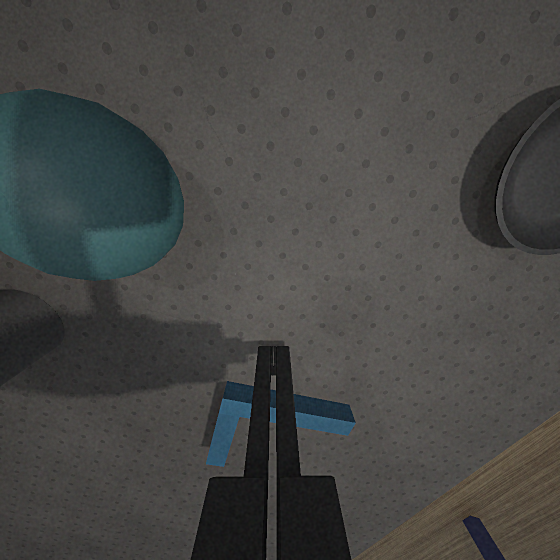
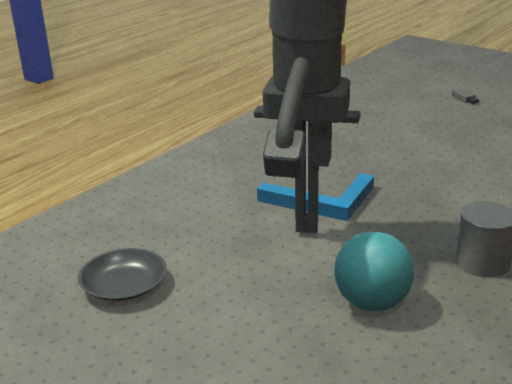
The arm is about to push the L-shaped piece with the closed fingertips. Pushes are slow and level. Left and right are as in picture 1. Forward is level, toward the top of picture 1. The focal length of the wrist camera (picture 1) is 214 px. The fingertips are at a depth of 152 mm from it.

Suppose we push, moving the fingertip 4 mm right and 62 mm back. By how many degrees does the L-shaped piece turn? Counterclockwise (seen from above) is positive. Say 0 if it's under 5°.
-6

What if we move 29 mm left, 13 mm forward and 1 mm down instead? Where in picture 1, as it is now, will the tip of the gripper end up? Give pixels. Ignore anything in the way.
(231, 334)
